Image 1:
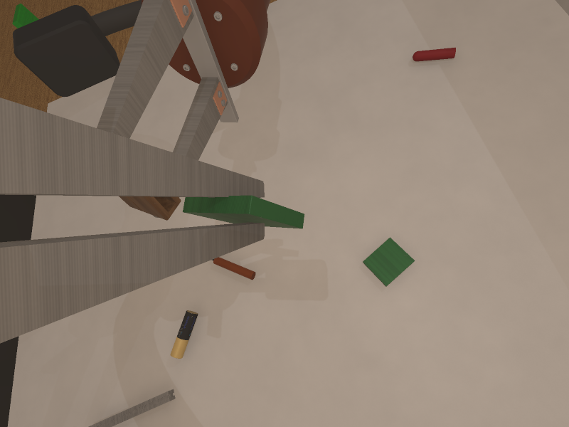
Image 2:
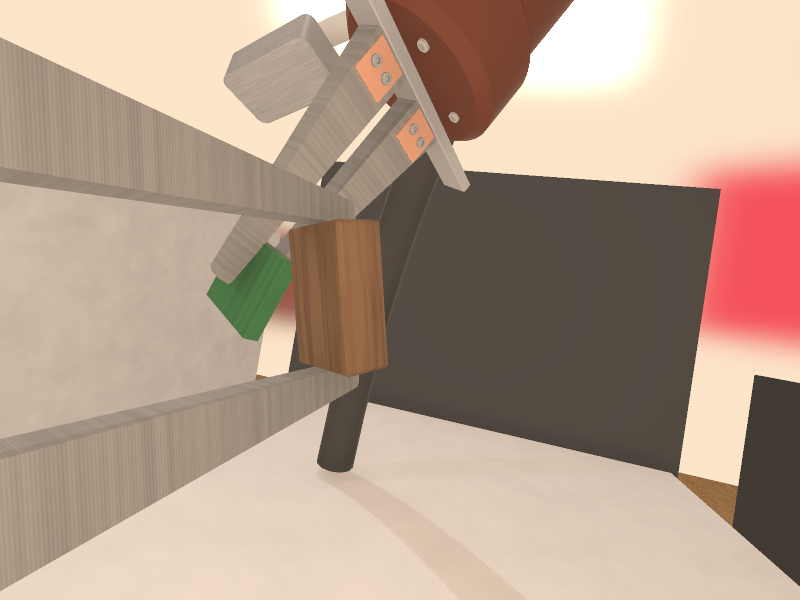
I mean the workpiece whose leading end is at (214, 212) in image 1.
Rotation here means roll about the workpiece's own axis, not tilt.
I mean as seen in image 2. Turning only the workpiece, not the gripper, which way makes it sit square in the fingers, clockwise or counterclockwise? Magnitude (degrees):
Clockwise, 13°
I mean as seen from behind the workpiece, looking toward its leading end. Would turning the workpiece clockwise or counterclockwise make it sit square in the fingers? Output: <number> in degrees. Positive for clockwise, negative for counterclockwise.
-13
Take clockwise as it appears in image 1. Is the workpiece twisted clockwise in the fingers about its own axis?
Yes
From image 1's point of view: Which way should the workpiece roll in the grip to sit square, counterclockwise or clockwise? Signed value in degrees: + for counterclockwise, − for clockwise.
13
